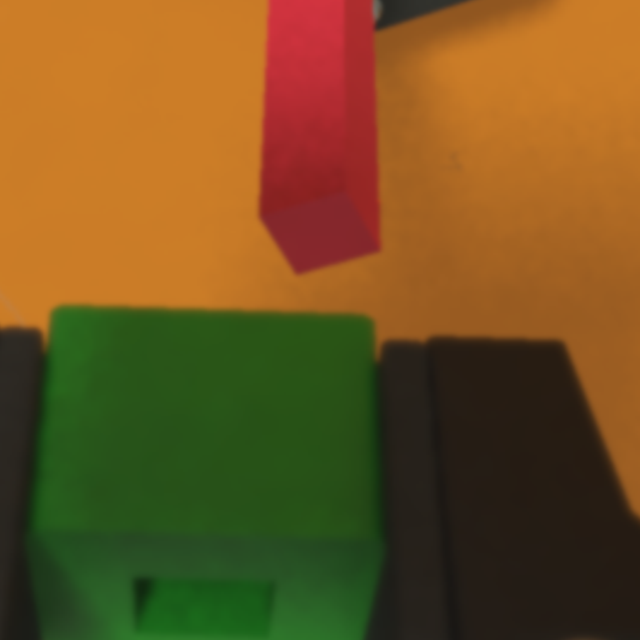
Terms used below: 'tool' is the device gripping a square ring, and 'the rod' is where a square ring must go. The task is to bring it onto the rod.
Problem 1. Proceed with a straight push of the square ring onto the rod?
No. Tilt the square ring's back end 7.1° towards the camera, pivoting on its leading end. Turn it 27.3° counterclockwise, as seen from its back end. Move the square ring 6.5 mm right and 5.5 mm away from the camera. Then push it straight on.
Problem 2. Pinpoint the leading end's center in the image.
(210, 390)
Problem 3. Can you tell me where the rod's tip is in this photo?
(320, 234)
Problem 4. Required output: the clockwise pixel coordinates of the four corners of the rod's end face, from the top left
(258, 216), (345, 190), (381, 251), (296, 275)
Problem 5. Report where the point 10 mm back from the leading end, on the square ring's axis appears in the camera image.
(205, 553)
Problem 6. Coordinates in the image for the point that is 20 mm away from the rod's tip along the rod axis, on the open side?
(318, 481)
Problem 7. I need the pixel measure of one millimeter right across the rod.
14.7
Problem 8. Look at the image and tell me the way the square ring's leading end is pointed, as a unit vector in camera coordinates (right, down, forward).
[0.01, -0.78, 0.63]
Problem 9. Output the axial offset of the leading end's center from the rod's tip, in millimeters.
17.9 mm
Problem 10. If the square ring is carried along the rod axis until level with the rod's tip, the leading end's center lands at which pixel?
(225, 172)
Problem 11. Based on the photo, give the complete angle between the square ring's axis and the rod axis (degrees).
7.2°
